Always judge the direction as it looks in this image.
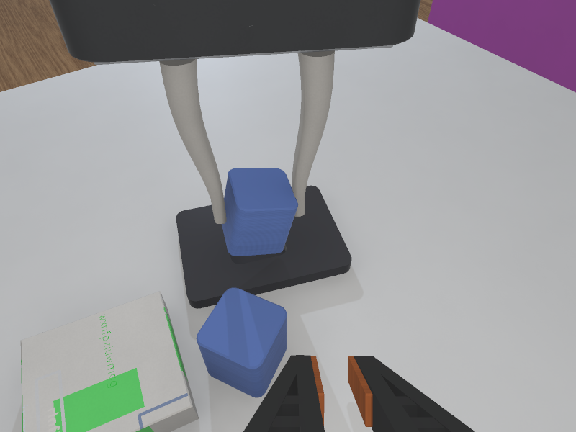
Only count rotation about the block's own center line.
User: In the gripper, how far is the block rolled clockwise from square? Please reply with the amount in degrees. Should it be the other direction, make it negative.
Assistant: -8
